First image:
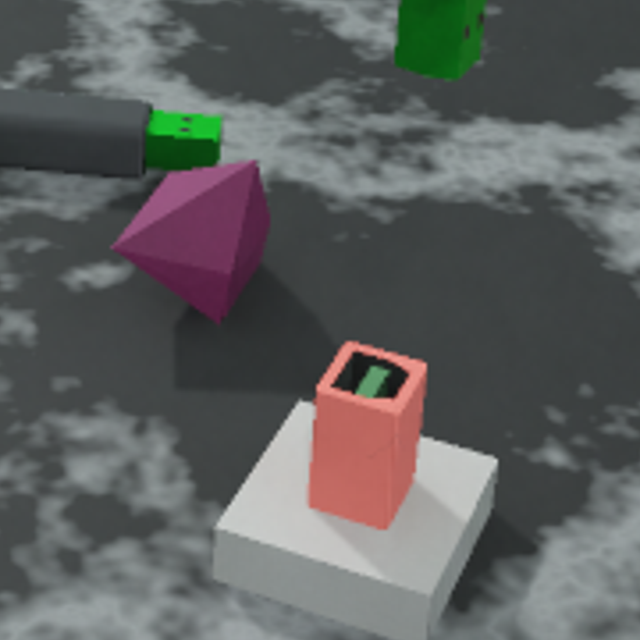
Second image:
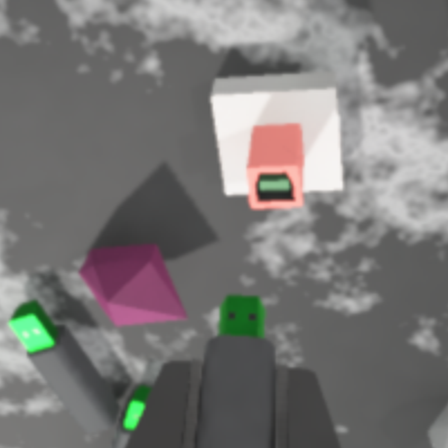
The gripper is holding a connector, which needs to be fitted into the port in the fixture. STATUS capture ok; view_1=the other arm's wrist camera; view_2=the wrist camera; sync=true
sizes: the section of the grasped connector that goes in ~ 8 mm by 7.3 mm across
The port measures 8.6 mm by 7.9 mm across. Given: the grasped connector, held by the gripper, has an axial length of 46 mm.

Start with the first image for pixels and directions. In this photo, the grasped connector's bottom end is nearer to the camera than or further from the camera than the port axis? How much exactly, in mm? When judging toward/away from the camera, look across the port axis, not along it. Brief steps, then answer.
The first image: tip at (439, 61), port at (372, 377)
The second image: tip at (242, 309), port at (274, 187)
Let g be the gap along the axis, d the offset away from the first image's camera, and s the offset to the right in the first image
s ≈ 3.9 mm
In the first image it looks 35.6 mm out along the axis: 0.81 g + 0.59 d - 0.01 s = 35.6
In the second image it looks -3.6 mm across the axis (right is positive): -0.9 d - 0.43 s = -3.6
Solving: g = 42.4 mm, d = 2.1 mm
Final answer: 2.1 mm further
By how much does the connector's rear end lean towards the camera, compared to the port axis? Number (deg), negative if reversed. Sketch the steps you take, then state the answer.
If it were straight, the connector would be seen about 63° from end-on
It's seen about 60° from end-on
Its rear end leans 63 - 60 = 3° nearer to the camera, so its tip points further from the camera
Final answer: +3
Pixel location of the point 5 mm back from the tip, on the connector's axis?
(443, 22)
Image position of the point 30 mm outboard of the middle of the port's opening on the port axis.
(394, 163)
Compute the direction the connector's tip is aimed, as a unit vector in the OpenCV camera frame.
[-0.03, 0.86, 0.51]
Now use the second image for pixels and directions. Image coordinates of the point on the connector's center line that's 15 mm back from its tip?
(239, 371)
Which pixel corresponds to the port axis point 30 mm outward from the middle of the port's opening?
(265, 277)
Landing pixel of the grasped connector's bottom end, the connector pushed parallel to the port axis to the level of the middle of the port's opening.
(258, 176)
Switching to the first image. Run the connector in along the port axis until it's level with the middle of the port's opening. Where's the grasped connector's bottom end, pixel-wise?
(405, 370)
